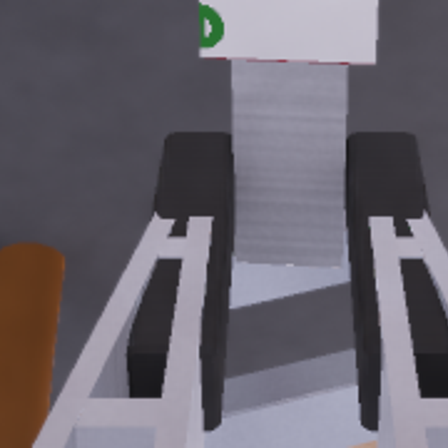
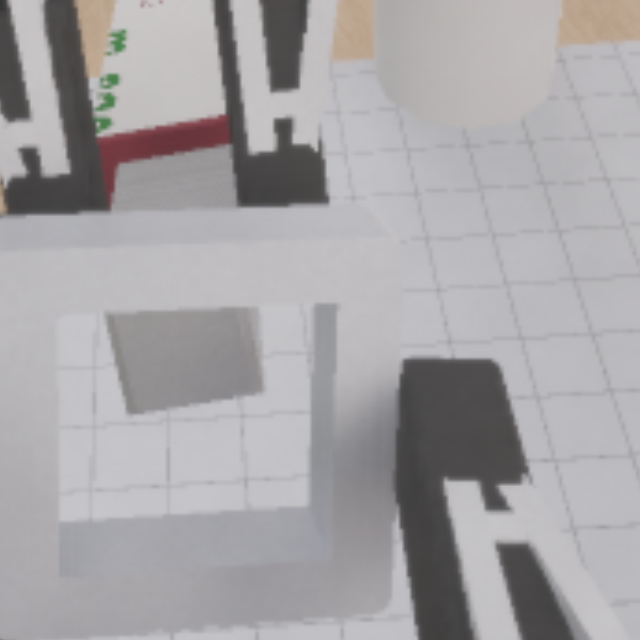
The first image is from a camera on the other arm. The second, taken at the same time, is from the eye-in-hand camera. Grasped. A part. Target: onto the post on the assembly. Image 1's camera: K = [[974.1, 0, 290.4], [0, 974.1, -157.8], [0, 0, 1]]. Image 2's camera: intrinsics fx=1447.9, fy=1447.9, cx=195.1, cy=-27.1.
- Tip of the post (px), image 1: (292, 234)
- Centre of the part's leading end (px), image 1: (295, 297)
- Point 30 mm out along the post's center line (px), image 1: (291, 400)
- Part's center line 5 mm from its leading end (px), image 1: (301, 327)
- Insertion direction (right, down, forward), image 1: [0.00, -0.94, -0.33]
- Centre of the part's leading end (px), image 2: (184, 393)
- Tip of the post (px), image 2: (182, 349)
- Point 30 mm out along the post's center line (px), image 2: (175, 555)
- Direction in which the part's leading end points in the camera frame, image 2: [-0.14, -0.17, 0.98]
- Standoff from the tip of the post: 9.7 mm
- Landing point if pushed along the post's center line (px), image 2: (185, 337)
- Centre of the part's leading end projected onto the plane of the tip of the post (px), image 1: (295, 240)
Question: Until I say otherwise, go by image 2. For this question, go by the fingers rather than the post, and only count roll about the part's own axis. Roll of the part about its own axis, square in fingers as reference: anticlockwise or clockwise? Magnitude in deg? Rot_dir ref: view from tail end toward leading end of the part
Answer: 0°
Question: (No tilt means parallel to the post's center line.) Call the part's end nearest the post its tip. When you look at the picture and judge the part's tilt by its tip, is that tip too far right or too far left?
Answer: The tip is too far left.
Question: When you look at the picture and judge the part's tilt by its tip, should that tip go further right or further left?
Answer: The tip should go further right.
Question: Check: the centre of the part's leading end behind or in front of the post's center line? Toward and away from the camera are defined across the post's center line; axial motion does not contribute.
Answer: In front
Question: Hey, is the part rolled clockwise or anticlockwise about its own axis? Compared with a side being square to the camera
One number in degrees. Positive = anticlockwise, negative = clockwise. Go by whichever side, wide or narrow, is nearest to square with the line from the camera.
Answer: -16
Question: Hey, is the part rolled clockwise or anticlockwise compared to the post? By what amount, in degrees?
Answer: 12° clockwise
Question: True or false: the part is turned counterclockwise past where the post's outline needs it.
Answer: False
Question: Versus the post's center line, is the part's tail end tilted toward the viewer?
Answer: Yes
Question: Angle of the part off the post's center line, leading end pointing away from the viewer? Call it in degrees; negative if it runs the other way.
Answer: 7
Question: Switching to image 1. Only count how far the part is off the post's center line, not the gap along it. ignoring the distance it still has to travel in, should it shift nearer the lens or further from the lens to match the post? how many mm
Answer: further from the lens, 1.2 mm
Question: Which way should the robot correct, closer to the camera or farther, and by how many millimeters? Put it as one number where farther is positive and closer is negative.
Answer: +1.2 mm
